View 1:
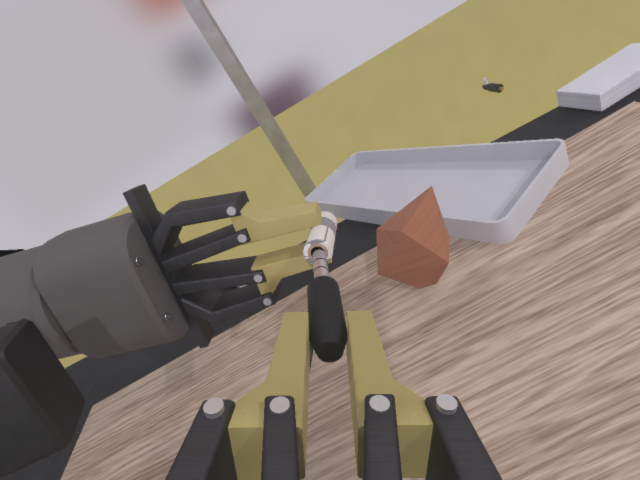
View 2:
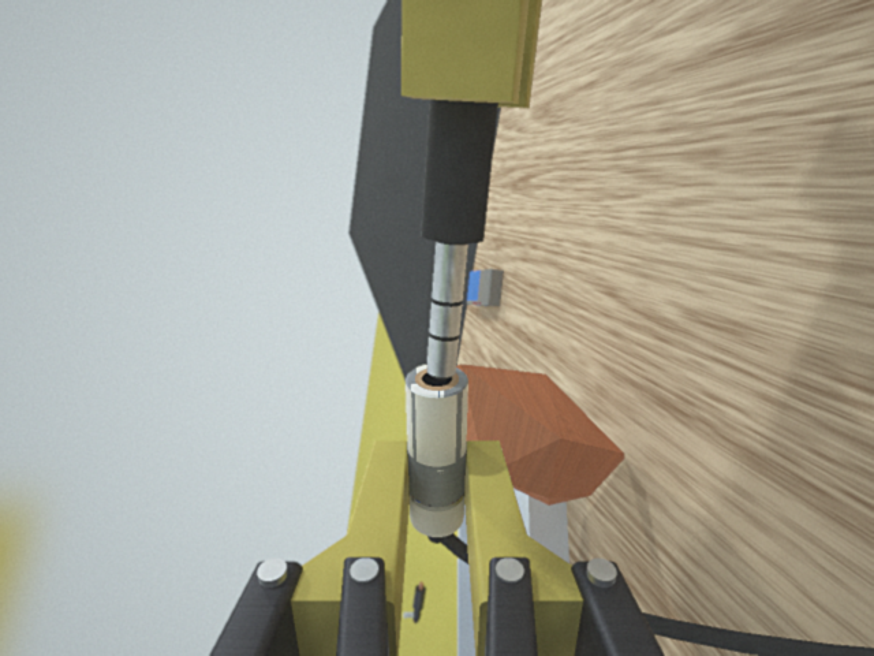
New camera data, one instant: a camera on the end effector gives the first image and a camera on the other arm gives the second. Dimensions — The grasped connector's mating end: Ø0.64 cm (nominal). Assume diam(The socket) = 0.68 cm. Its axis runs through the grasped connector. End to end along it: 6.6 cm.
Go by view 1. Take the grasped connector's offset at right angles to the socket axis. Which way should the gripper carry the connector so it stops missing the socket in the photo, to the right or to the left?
It should carry it to the left.
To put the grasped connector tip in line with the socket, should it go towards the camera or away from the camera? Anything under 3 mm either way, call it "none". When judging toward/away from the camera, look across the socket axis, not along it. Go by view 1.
none
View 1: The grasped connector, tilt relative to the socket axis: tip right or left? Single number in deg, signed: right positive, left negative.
-9
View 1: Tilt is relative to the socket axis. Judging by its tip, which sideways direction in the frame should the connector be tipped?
Right
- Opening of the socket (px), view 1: [317, 252]
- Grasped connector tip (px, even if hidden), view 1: [319, 254]
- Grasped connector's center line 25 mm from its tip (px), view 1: [322, 282]
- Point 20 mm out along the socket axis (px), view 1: [312, 273]
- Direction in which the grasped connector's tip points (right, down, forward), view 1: [-0.05, -0.42, 0.91]
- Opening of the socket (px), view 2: [436, 378]
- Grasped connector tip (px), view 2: [440, 375]
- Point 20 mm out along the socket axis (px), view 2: [436, 294]
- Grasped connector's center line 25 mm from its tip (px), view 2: [450, 262]
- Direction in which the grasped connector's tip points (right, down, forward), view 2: [-0.07, 0.94, 0.32]
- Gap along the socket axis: 0.6 mm
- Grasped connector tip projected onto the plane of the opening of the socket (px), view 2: [440, 377]
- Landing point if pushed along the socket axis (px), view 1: [319, 254]
